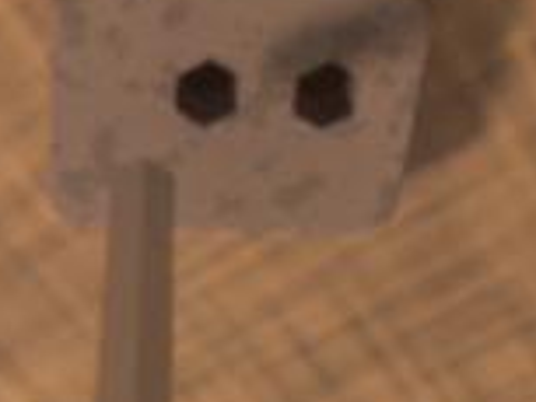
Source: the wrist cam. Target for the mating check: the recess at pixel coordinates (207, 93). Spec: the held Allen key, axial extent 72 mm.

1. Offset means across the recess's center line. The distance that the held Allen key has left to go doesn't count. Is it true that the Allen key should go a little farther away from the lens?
No
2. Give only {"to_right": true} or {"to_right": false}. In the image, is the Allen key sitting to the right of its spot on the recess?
{"to_right": false}
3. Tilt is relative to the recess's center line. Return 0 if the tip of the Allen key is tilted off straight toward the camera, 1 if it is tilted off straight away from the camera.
0
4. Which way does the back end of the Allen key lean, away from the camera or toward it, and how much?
Away from the camera, 7.8 degrees.
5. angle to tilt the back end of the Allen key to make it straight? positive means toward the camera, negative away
+7.8°
